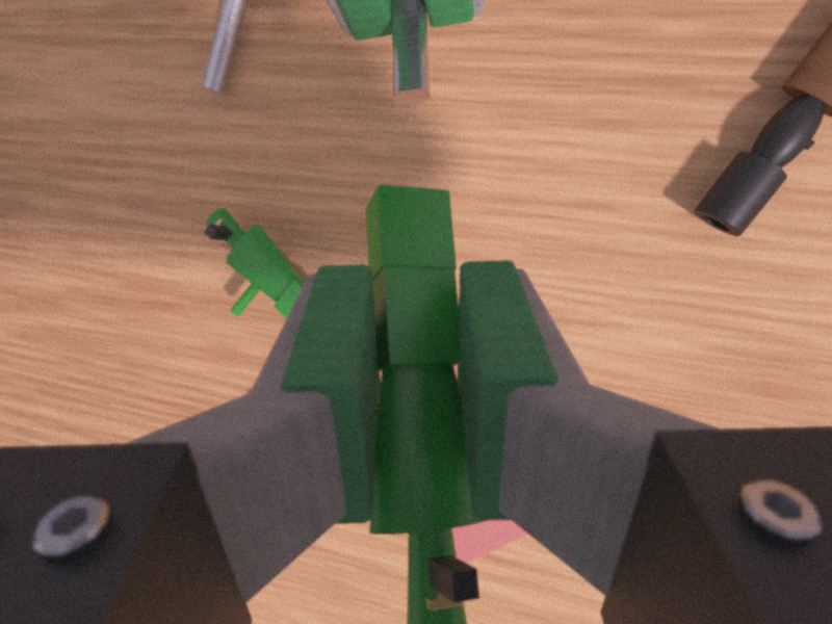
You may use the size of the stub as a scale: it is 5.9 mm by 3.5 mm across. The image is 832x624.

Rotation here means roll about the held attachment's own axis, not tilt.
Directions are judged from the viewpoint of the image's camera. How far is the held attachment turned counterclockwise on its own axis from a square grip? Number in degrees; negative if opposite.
-18
